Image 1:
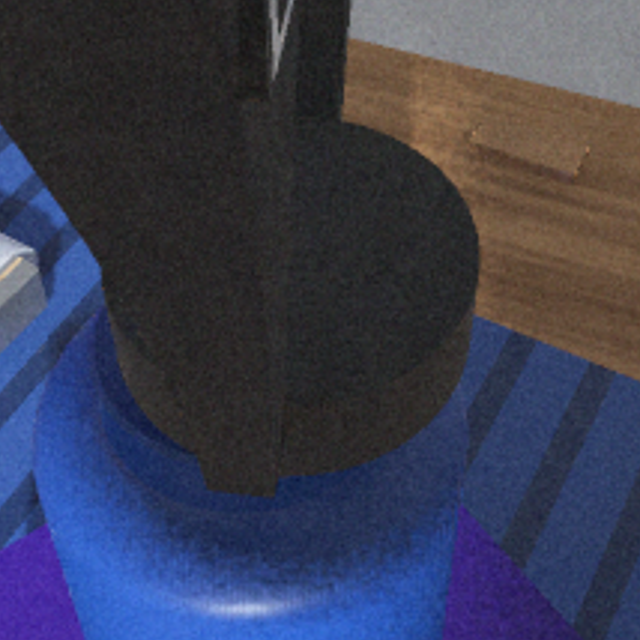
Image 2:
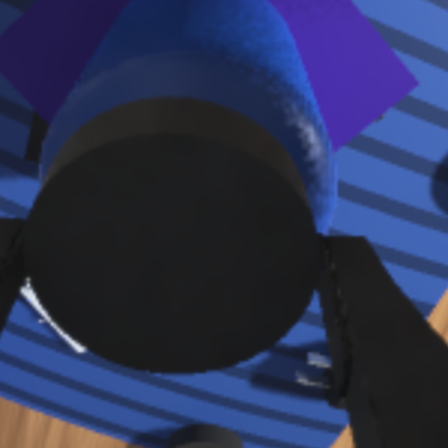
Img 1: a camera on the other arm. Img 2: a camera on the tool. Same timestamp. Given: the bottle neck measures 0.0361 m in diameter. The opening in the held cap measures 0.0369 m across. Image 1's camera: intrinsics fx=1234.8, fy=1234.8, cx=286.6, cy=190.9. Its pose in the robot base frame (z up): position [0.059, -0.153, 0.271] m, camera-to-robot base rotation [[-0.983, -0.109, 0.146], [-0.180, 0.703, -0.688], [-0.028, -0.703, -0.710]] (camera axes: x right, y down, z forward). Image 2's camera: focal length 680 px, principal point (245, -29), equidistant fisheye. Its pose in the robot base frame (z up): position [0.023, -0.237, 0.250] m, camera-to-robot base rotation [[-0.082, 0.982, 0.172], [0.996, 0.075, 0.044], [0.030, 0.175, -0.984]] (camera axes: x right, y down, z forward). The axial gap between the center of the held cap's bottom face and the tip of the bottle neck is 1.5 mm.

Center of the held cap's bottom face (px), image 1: (292, 321)
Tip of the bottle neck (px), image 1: (242, 332)
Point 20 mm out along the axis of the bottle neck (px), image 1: (232, 213)
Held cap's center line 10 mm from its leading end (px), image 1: (290, 266)
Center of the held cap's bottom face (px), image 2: (174, 219)
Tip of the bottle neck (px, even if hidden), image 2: (181, 245)
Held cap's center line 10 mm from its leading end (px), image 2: (171, 255)
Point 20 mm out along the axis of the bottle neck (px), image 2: (173, 324)
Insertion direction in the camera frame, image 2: [-0.03, -0.17, 0.98]
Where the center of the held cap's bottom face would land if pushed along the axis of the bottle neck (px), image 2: (175, 214)
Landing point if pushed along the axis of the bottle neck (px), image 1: (292, 329)

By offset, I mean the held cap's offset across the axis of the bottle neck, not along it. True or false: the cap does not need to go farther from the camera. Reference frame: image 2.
False

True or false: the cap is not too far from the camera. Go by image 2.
True

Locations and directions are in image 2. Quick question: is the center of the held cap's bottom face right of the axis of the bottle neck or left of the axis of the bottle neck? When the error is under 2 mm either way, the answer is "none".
none

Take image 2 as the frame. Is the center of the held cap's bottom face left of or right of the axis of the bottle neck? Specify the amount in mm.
2 mm left

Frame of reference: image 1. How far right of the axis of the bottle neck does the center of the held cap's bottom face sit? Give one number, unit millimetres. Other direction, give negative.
6
